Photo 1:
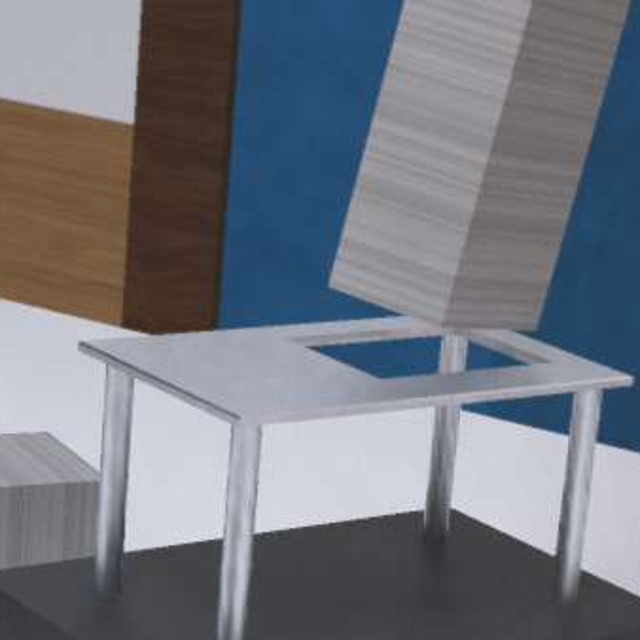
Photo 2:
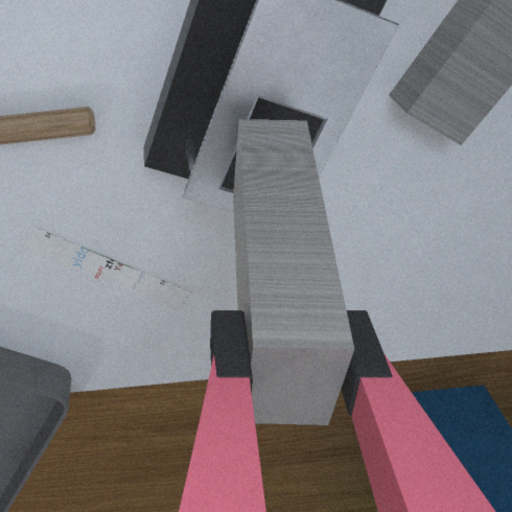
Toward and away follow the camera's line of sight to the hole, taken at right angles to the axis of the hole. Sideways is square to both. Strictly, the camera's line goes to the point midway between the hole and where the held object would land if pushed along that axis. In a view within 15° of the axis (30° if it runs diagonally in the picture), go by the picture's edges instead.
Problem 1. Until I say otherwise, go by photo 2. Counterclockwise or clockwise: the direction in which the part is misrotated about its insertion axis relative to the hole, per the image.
counterclockwise

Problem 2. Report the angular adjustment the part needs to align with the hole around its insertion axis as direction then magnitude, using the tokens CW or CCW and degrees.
CW 19.3

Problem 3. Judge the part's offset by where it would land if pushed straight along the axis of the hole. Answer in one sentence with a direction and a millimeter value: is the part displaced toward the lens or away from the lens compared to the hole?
It is displaced 3 mm toward the lens.

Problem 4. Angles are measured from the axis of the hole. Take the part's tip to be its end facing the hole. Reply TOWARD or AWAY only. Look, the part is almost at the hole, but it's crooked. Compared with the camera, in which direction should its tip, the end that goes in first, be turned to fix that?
AWAY

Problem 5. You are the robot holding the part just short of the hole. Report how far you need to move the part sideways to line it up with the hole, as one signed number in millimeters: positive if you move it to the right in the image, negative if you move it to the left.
+2 mm

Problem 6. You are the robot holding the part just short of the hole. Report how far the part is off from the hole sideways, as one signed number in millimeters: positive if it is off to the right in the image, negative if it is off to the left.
-2 mm

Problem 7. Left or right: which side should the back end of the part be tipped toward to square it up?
Right

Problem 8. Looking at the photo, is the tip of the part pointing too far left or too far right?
It's pointing too far right.

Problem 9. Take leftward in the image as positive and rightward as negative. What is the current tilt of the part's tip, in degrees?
-9.3°
